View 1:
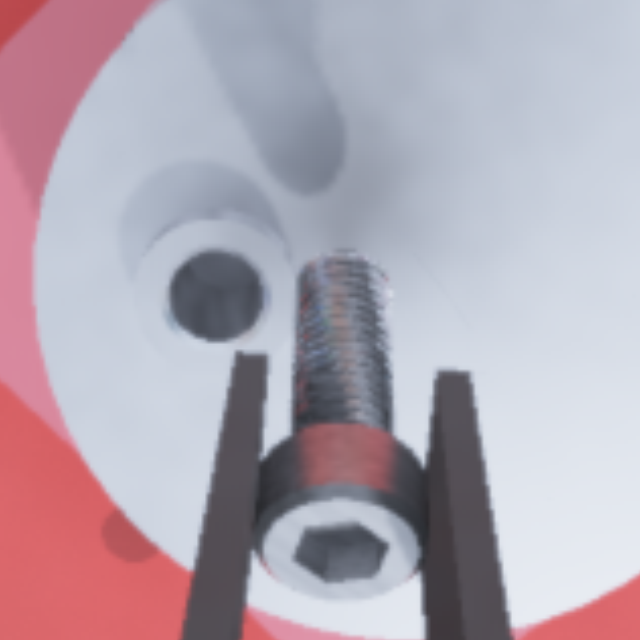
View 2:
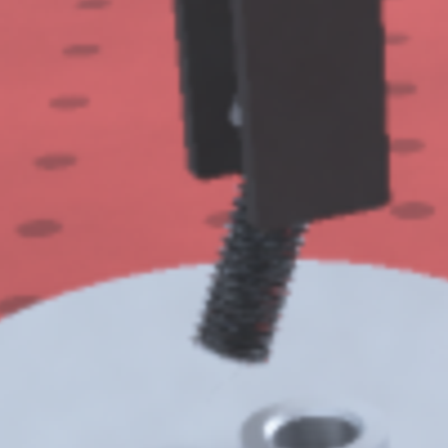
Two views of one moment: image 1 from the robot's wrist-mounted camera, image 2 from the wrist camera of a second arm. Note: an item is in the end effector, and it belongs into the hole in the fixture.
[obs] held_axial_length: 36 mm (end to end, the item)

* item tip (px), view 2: (229, 352)
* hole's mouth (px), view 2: (314, 429)
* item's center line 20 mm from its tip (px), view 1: (341, 424)

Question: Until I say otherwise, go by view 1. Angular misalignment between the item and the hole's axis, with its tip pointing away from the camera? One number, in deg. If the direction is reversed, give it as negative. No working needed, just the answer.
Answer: -22

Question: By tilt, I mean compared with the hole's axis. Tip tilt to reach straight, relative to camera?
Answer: 22° away from the camera.
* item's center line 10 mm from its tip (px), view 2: (252, 275)
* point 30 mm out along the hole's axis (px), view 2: (298, 194)
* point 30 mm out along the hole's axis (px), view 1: (189, 404)
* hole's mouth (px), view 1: (215, 299)
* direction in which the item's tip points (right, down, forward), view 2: [-0.31, 0.93, 0.21]

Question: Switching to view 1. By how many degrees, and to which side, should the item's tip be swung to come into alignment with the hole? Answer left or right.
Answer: 4 degrees, right

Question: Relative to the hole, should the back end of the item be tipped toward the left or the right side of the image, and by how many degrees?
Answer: Toward the left side, 4 degrees
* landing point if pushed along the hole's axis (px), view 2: (233, 395)
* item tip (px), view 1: (342, 284)

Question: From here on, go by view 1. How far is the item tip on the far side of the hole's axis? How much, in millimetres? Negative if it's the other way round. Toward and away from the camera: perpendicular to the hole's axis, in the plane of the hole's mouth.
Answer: -5.5
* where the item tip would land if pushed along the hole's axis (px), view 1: (343, 267)
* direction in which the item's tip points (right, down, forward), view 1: [0.06, -0.68, 0.74]
